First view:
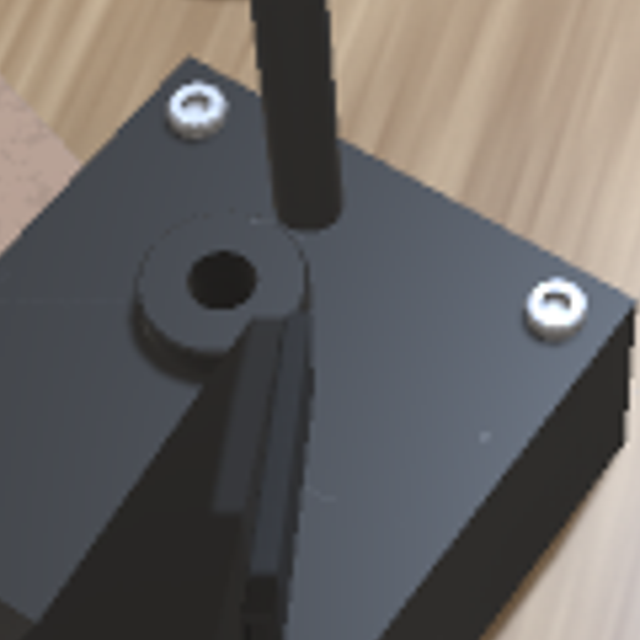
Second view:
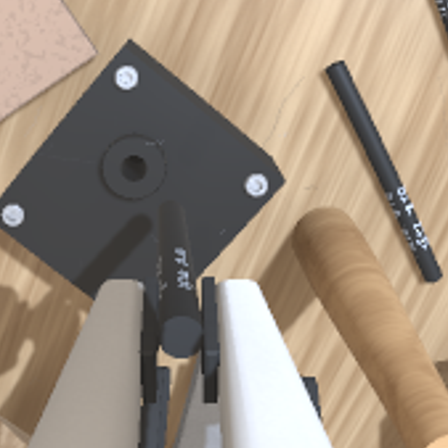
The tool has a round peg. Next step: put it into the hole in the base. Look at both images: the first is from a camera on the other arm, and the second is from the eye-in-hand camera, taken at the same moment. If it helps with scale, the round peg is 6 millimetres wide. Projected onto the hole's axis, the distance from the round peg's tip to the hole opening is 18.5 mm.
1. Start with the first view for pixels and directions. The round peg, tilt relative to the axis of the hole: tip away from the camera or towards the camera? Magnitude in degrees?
Towards, 5 degrees
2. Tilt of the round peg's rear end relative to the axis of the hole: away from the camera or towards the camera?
Away
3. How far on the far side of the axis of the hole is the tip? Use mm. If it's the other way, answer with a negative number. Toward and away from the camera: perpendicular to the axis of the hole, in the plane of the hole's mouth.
-6.4
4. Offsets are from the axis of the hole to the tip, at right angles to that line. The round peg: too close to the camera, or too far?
Too close
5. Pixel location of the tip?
(308, 205)
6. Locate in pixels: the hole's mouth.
(222, 280)
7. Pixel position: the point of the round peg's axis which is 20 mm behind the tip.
(292, 38)
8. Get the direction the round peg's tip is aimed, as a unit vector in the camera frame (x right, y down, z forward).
[0.00, 0.60, 0.80]
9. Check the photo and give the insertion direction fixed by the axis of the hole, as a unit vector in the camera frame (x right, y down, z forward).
[0.01, 0.52, 0.85]
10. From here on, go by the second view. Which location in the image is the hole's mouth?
(133, 168)
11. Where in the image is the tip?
(170, 213)
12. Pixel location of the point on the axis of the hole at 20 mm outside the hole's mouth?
(129, 190)
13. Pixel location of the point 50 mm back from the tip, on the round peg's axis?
(176, 280)
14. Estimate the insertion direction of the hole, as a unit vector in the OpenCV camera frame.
[-0.01, -0.25, 0.97]
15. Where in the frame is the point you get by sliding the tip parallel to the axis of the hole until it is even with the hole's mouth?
(170, 191)
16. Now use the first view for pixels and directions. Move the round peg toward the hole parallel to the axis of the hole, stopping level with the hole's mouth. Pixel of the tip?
(323, 323)
